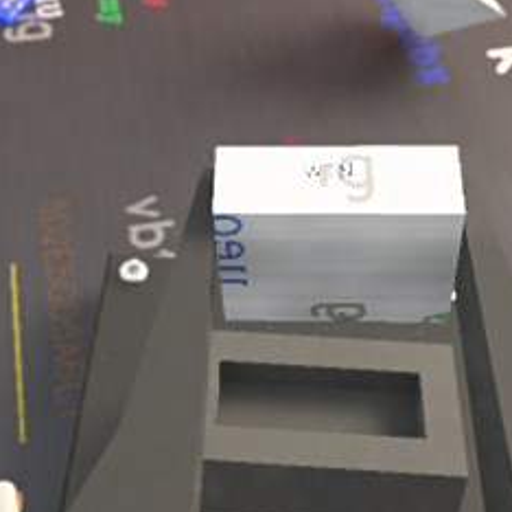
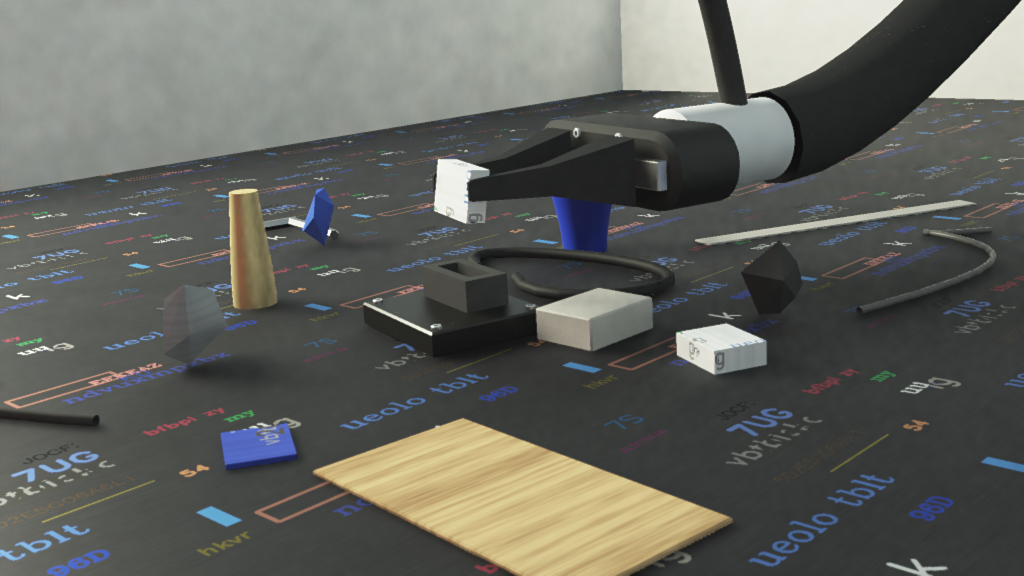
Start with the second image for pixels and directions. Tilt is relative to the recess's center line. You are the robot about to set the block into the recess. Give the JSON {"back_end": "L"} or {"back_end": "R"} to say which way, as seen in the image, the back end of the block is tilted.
{"back_end": "R"}
